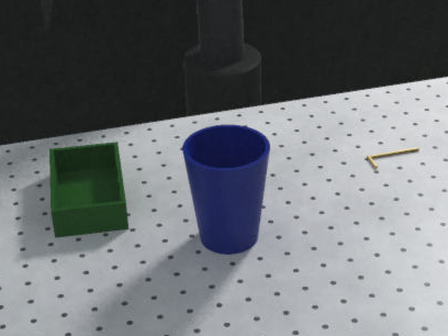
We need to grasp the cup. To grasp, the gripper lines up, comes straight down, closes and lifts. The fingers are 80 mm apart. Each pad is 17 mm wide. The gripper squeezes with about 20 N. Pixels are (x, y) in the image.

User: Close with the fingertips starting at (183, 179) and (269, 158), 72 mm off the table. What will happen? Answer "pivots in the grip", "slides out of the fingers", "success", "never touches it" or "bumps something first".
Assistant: success
